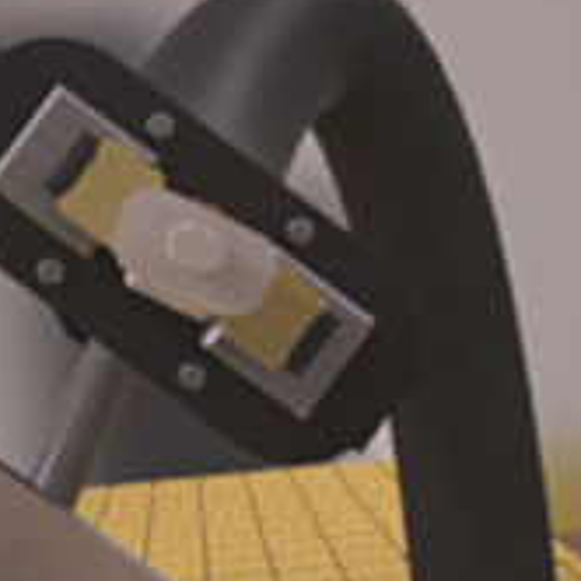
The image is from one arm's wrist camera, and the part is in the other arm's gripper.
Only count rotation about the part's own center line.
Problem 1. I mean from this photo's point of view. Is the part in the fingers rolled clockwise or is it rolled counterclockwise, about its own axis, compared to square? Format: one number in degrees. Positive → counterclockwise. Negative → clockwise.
+11
